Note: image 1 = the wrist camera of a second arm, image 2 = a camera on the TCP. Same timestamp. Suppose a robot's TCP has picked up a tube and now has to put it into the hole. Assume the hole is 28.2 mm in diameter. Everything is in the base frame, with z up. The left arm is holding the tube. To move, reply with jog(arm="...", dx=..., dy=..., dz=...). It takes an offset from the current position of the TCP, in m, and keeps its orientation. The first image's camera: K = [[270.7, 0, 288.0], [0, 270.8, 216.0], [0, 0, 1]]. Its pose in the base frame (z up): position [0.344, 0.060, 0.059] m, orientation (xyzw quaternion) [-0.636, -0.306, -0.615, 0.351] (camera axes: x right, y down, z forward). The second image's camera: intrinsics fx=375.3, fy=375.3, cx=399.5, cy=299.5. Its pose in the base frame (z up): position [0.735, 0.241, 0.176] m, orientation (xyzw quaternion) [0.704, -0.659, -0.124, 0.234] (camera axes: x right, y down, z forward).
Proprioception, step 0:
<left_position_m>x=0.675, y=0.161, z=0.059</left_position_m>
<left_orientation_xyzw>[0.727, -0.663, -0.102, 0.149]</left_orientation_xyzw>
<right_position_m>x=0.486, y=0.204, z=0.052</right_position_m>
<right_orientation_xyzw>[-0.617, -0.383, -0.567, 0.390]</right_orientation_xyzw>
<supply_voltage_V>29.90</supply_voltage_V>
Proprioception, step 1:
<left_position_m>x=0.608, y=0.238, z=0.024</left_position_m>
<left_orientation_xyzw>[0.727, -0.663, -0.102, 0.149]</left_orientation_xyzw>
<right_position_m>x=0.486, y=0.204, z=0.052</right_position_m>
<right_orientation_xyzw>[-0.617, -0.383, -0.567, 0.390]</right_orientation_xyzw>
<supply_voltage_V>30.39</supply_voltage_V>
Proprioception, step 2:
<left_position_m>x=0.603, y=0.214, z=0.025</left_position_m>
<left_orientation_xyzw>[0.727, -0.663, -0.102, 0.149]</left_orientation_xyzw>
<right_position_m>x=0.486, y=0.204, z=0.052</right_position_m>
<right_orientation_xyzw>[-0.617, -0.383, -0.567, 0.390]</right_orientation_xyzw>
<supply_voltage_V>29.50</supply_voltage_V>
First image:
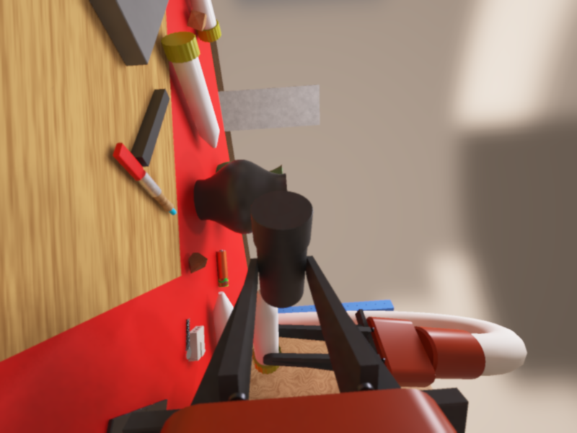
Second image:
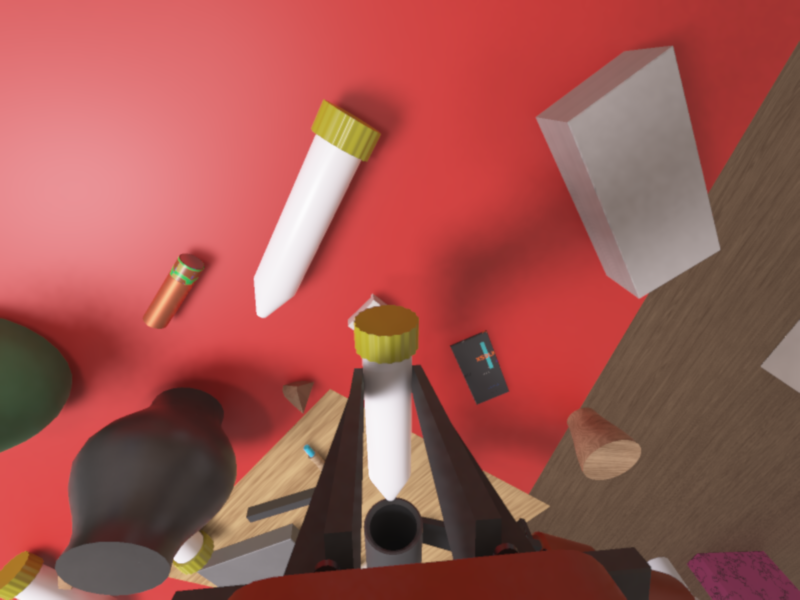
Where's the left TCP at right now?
x=0.603, y=0.214, z=0.025
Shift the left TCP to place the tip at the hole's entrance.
jog(arm="left", dx=-0.002, dy=0.000, dz=0.016)
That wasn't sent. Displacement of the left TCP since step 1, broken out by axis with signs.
x=-0.005, y=-0.024, z=0.001
